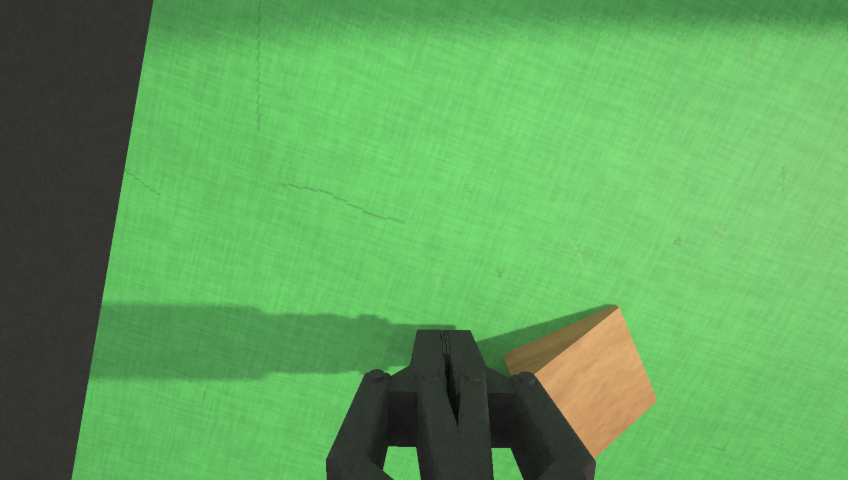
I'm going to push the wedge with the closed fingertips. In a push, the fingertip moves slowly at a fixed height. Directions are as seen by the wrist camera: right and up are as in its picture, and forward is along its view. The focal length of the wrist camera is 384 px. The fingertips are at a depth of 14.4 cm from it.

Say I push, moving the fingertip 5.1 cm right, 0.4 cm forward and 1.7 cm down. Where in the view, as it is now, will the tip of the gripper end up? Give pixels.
[574, 391]

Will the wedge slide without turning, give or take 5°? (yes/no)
no
